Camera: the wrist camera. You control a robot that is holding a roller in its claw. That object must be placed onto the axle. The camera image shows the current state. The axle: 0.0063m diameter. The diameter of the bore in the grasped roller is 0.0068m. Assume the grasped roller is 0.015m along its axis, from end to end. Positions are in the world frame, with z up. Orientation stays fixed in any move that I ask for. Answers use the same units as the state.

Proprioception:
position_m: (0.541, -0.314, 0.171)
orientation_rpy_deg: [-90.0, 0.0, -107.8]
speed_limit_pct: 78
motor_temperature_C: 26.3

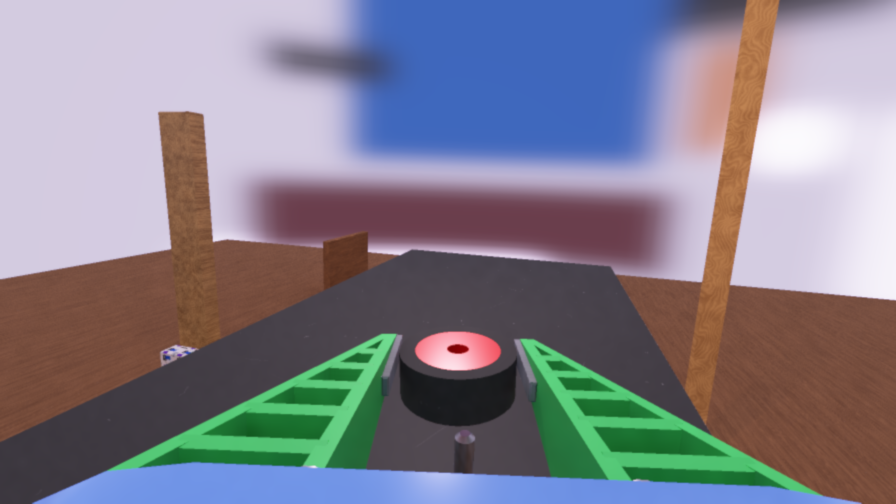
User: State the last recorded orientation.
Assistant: [-90.0, 0.0, -107.8]
